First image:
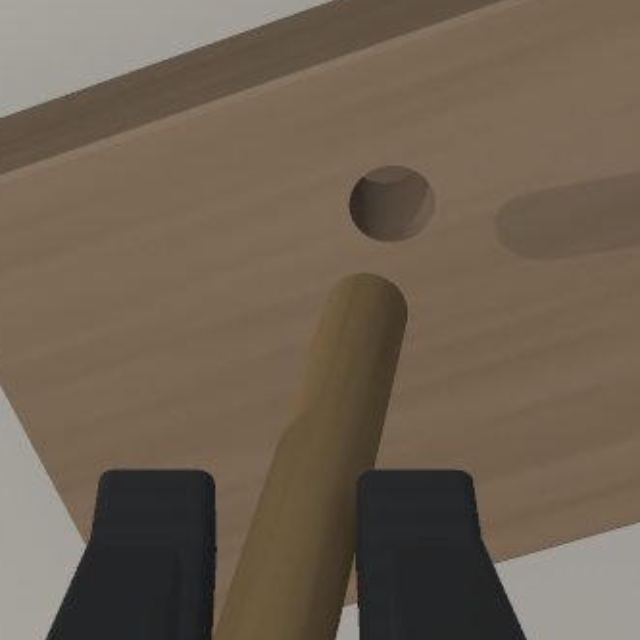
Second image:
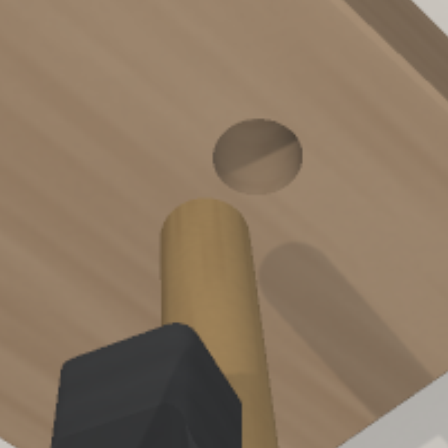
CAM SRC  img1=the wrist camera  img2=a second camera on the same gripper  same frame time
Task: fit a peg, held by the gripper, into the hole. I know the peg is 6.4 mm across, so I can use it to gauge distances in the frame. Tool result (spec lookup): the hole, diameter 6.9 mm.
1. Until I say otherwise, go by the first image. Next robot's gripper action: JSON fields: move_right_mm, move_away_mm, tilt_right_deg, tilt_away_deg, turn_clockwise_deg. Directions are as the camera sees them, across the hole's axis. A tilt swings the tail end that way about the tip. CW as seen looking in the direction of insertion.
{"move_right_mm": 2.8, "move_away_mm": -3.0, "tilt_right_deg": 8, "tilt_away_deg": 7, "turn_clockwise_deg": 0}
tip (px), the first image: (366, 311)
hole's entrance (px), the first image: (392, 204)
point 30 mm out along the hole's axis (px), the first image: (416, 413)
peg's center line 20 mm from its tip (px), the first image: (331, 435)
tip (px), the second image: (205, 239)
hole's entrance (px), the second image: (257, 157)
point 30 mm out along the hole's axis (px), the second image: (270, 433)
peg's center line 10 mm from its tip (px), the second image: (210, 308)
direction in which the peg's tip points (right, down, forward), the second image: [-0.06, -0.57, 0.82]
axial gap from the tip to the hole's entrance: 11 mm
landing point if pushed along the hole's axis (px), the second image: (204, 149)
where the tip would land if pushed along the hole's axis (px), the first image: (360, 240)
